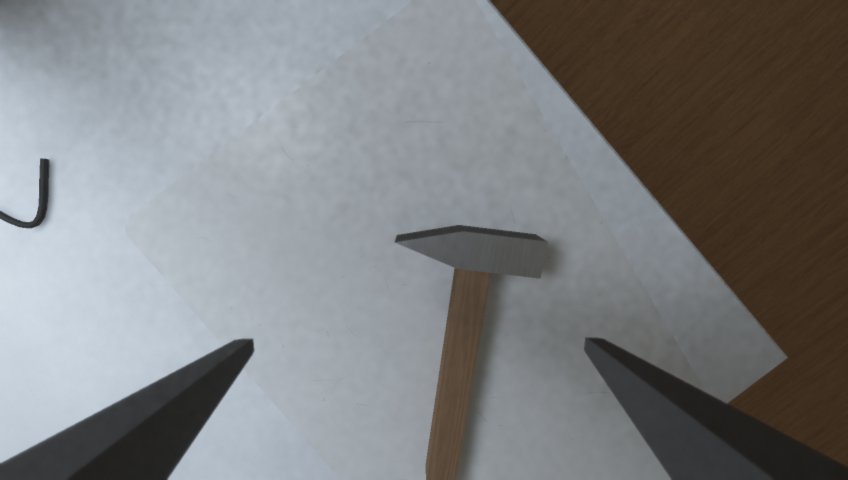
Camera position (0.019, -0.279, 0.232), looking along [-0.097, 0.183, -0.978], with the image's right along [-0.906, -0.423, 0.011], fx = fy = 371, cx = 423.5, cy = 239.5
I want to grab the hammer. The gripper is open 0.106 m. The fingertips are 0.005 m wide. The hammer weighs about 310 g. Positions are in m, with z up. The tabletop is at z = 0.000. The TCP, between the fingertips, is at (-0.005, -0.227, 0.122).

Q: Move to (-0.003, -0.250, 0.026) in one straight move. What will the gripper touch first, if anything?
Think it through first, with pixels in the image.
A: Path of the gripper's tip: (420, 344) to (433, 226)
Height above the table: 0.122 m to 0.026 m
Nothing is in the way.
Answer: Nothing
